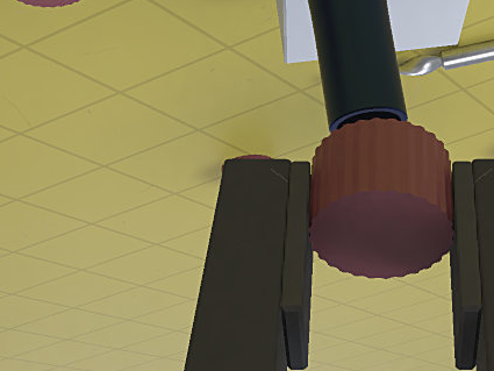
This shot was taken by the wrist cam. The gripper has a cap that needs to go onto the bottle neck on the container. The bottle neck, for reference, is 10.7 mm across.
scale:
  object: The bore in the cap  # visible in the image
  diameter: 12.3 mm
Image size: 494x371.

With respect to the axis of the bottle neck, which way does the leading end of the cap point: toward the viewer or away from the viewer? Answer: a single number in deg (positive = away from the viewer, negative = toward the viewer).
20

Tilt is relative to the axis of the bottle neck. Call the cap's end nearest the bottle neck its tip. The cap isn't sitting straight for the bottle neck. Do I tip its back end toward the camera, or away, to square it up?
Away

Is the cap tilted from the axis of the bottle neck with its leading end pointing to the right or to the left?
right

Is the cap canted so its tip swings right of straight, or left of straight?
Right

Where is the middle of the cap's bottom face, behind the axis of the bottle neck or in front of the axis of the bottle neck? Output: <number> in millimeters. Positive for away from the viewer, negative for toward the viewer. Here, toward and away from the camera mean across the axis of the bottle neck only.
0.0

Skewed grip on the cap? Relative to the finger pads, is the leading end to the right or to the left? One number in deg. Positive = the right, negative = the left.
0
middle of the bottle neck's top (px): [368, 125]
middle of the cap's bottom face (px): [381, 165]
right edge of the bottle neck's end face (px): [408, 118]
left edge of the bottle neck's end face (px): [329, 132]
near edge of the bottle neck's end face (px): [365, 109]
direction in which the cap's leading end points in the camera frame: [0.00, -0.73, 0.68]
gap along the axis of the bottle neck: 5.9 mm
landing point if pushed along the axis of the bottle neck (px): [374, 124]
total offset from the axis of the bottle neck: 0.8 mm
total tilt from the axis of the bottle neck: 21 degrees
